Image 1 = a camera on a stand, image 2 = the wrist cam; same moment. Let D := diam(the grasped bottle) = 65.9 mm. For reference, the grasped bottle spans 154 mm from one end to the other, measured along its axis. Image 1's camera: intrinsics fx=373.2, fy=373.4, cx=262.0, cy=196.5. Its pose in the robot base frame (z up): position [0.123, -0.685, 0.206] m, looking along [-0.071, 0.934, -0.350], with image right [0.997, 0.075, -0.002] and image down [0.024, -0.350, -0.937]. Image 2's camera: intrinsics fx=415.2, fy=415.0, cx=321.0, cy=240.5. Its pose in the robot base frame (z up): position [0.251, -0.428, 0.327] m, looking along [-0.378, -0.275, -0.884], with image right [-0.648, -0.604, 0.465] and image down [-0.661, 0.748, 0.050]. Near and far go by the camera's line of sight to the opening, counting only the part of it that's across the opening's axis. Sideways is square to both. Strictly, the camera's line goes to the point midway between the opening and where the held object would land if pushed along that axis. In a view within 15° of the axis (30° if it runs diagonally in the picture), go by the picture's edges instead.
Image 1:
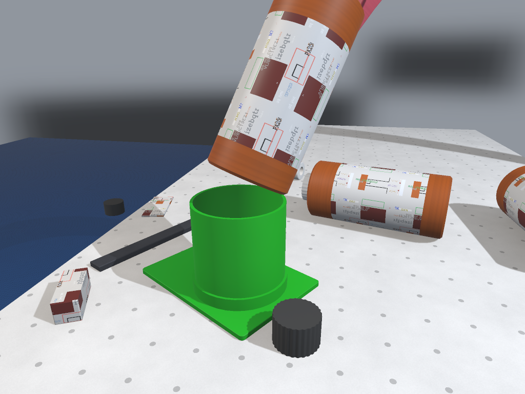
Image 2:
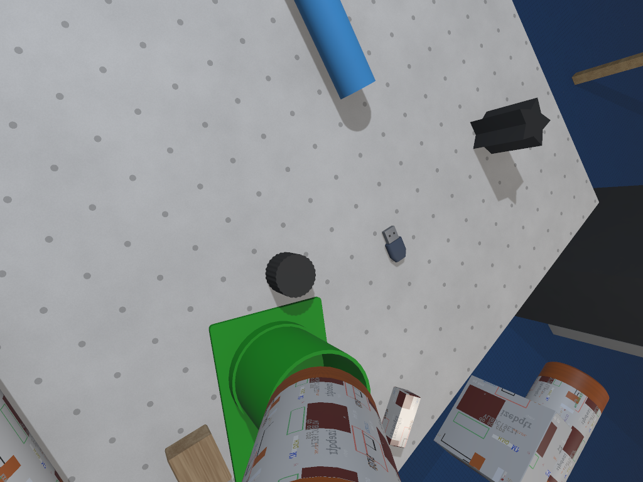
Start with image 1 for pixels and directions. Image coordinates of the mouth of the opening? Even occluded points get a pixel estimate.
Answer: [238, 199]
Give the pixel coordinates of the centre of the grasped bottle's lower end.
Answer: [246, 178]
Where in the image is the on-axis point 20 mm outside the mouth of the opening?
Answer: [237, 174]
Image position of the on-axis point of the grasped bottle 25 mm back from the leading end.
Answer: [259, 148]
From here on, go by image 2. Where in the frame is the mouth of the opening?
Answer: [321, 408]
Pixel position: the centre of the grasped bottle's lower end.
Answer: [321, 422]
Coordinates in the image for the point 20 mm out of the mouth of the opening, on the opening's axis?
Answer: [337, 422]
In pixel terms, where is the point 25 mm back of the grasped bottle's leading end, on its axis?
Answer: [321, 443]
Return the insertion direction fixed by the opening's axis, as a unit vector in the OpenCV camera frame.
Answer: [-0.46, -0.05, 0.88]
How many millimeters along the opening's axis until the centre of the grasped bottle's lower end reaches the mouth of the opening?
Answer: 15.5 mm
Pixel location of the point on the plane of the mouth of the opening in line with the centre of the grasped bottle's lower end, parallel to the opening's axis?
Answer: [309, 411]
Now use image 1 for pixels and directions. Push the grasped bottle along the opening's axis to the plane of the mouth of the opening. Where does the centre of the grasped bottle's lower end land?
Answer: [247, 197]
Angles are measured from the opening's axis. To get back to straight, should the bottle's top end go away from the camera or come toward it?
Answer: Toward
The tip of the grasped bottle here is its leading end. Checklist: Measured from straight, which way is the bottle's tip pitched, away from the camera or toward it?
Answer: The tip is pitched 14° toward the camera.
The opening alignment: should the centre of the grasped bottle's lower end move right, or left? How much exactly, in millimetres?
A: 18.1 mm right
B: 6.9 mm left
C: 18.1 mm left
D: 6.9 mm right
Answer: B
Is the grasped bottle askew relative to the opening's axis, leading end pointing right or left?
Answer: left
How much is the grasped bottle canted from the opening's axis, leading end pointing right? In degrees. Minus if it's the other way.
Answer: -24
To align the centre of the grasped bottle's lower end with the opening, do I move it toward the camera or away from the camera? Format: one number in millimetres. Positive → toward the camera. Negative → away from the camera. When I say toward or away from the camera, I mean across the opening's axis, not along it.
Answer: 4.5
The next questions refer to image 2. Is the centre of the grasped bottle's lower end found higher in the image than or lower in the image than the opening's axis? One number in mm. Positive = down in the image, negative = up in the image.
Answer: 5.7
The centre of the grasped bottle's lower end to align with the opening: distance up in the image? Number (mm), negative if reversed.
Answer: 5.7
